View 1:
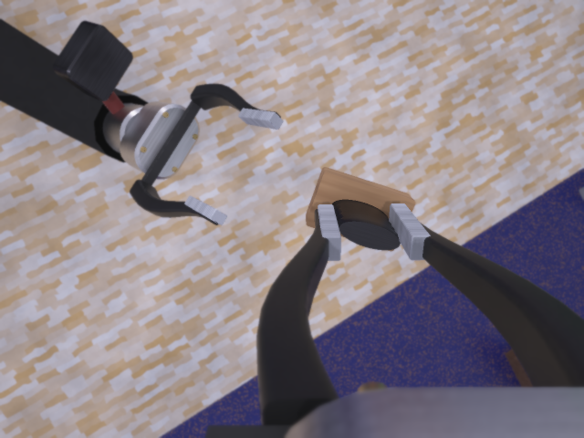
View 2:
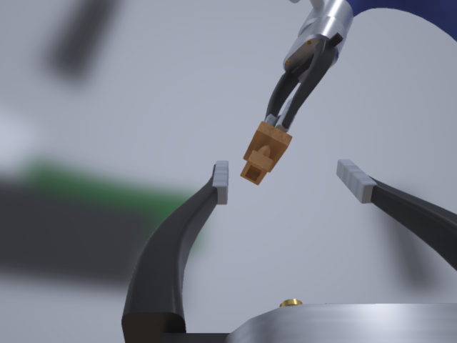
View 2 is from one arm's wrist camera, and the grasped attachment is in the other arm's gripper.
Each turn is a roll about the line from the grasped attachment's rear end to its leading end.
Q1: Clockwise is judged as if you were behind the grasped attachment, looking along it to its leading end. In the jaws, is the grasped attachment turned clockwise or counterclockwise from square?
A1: Clockwise
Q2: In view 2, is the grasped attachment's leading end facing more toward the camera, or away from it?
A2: Toward
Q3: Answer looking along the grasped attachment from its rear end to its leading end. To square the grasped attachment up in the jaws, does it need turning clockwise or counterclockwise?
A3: Counterclockwise
